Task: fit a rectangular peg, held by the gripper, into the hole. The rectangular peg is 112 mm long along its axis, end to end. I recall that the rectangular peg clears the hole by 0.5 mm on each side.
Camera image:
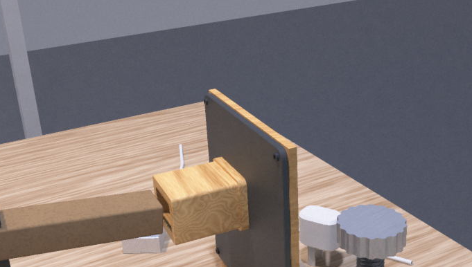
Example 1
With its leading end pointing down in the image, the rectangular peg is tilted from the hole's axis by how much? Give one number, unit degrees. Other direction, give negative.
5

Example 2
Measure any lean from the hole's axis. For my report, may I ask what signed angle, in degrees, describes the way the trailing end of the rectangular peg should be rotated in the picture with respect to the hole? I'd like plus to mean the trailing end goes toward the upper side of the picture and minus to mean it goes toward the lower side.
-5°

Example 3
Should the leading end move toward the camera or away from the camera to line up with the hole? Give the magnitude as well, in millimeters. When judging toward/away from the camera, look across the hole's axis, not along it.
Unclear from this view: somewhere between 8.0 mm toward and 5.0 mm away. A closer look or another angle would help.

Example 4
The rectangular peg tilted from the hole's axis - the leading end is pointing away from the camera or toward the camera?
Away

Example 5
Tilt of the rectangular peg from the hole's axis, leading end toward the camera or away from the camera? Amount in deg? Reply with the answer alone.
Away, 4°
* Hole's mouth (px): (163, 209)
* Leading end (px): (156, 211)
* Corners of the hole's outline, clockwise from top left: (155, 186), (168, 204), (172, 233), (158, 213)
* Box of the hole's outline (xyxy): [155, 186, 172, 233]
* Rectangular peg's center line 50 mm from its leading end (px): (77, 223)
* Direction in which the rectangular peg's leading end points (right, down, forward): [0.91, -0.09, 0.41]
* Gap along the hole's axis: 4.6 mm
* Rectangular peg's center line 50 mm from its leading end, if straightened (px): (77, 230)
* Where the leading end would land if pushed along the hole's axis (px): (163, 209)
